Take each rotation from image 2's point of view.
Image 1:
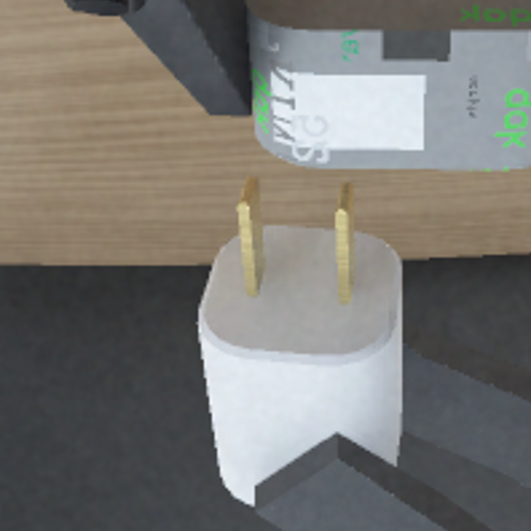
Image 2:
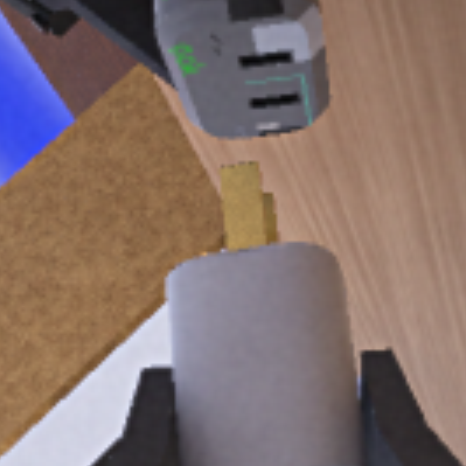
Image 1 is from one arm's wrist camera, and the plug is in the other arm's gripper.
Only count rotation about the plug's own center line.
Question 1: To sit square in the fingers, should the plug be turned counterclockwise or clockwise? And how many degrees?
10° clockwise
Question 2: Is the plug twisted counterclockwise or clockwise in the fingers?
counterclockwise
